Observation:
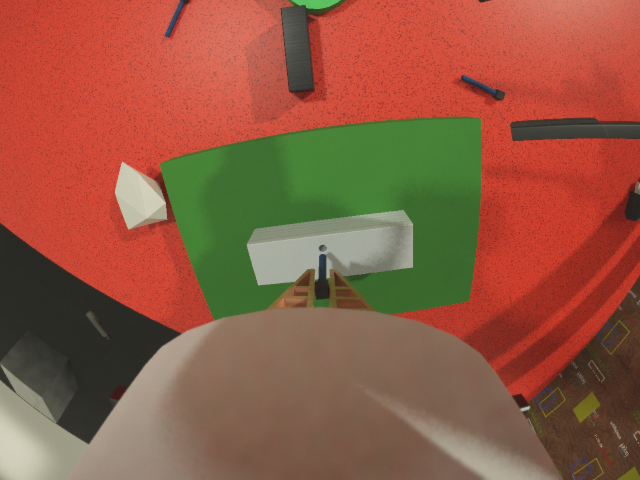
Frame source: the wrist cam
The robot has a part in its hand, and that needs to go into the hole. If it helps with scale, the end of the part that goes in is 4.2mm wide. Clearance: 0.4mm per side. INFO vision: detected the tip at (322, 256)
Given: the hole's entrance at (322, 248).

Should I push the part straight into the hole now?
Yes. It's lined up and straight, so guide it straight in.
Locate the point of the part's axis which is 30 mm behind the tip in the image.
(322, 285)
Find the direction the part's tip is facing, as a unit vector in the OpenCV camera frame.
[0.02, -0.44, 0.90]
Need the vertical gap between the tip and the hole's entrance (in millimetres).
10 mm
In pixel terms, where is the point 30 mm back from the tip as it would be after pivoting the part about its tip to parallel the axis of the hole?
(322, 285)
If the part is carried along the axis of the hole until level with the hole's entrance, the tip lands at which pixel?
(322, 248)
